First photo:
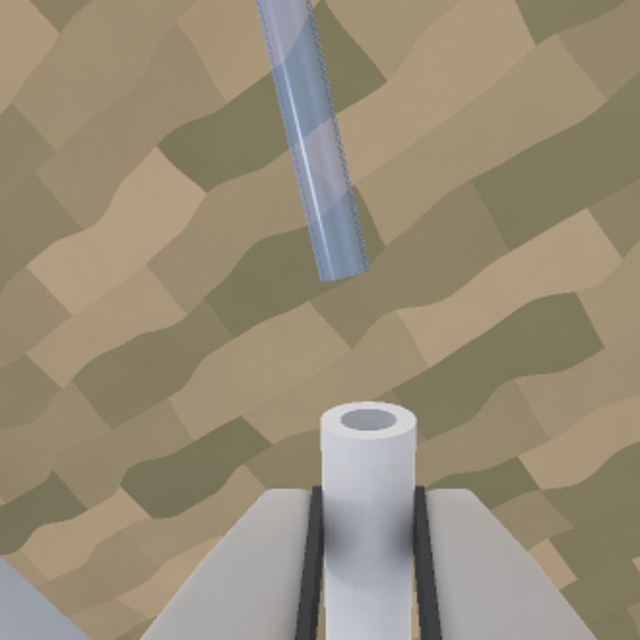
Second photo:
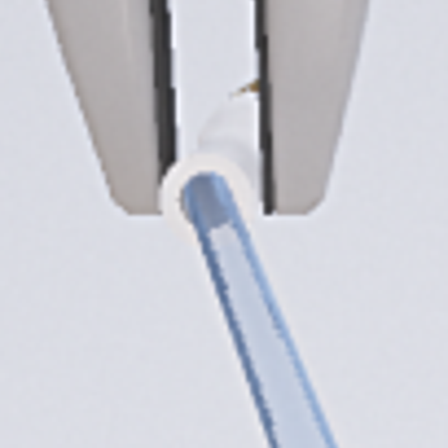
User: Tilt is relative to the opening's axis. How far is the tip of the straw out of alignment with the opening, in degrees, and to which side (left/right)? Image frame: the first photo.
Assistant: 13 degrees, right
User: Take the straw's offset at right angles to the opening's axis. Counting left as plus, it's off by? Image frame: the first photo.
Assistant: 2 mm
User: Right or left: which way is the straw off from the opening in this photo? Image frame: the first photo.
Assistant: It's off to the left.
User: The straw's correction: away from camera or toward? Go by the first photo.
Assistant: Away from the camera.
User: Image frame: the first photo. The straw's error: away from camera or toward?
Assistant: Toward the camera.
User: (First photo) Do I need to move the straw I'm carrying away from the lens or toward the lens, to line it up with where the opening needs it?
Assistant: I need to move it away from the lens.
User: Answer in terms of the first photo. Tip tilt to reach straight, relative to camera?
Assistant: 10° away from the camera.
